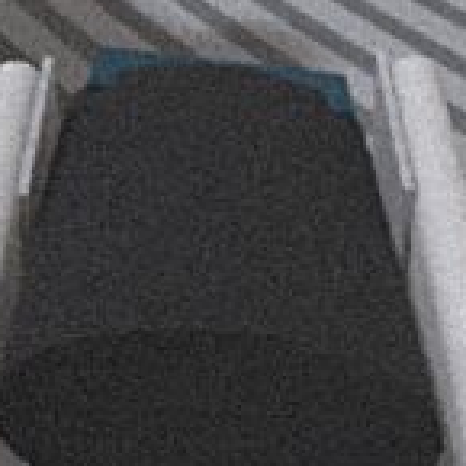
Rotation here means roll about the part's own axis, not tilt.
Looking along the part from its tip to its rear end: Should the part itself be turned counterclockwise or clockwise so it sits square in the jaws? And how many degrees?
Clockwise, 8°
